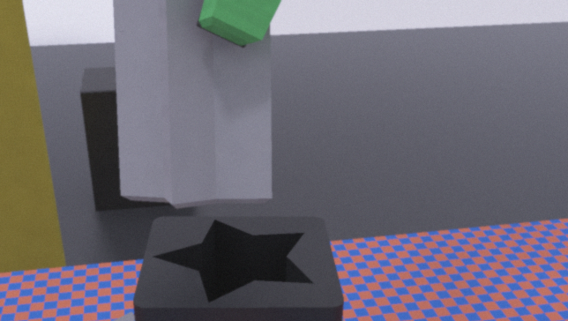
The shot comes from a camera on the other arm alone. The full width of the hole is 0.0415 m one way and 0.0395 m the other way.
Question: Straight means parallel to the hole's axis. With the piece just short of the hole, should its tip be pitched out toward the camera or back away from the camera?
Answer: Back away from the camera

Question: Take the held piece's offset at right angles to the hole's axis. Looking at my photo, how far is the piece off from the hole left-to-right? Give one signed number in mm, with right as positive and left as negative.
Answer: -8.7 mm

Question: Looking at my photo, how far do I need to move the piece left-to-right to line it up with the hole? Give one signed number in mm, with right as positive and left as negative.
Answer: +8.7 mm
